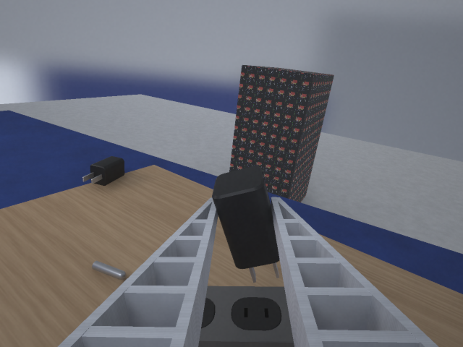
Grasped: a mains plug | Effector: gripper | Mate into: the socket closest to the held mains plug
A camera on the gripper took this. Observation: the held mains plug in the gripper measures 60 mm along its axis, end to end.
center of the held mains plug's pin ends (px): (266, 276)
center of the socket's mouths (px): (256, 312)
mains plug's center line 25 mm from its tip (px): (255, 239)
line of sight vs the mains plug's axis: 48 degrees
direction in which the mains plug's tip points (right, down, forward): [0.27, 0.89, 0.36]
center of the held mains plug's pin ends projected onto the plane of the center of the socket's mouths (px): (264, 323)

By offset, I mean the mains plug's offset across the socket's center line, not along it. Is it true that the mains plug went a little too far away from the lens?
No

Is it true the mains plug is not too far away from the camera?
Yes

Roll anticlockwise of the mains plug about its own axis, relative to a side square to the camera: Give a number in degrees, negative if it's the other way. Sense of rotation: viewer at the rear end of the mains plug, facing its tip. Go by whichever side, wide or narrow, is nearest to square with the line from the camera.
-8

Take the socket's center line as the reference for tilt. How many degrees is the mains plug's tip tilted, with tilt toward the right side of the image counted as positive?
14°

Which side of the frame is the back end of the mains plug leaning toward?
Left
